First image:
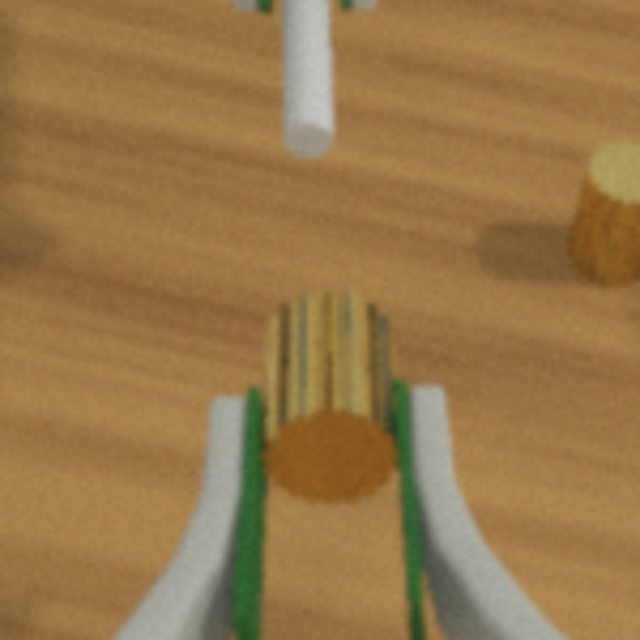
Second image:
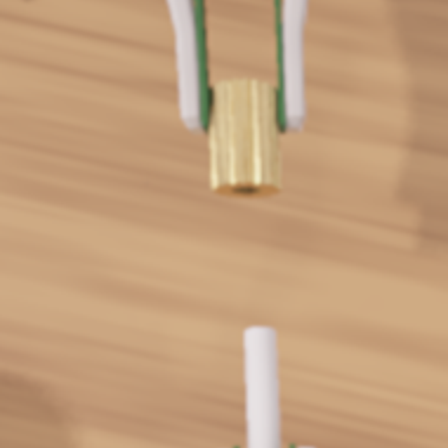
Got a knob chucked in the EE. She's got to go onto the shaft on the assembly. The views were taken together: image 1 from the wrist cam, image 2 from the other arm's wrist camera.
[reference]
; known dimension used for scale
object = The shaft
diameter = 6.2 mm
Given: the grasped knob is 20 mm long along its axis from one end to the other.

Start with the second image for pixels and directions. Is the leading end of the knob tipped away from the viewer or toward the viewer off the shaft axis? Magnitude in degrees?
Away, 14 degrees
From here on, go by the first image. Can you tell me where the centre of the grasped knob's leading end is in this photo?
x=329, y=337
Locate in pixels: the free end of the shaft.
x=308, y=140
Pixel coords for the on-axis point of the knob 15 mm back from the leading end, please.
x=330, y=425
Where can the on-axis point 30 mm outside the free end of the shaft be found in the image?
x=314, y=330
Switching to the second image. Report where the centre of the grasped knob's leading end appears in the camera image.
x=246, y=190
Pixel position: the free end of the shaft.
x=260, y=332
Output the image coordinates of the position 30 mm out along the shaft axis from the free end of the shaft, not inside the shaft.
x=255, y=195
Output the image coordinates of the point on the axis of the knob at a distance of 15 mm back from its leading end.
x=244, y=117
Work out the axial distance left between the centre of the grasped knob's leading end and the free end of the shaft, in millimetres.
31 mm
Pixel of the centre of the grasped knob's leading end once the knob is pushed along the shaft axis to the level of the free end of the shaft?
x=251, y=332
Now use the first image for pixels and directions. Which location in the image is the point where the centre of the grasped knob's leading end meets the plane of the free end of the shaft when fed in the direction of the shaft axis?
x=323, y=140
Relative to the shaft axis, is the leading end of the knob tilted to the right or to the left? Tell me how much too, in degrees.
Right, 1 degree
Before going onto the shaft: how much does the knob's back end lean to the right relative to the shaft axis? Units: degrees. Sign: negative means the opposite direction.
-1
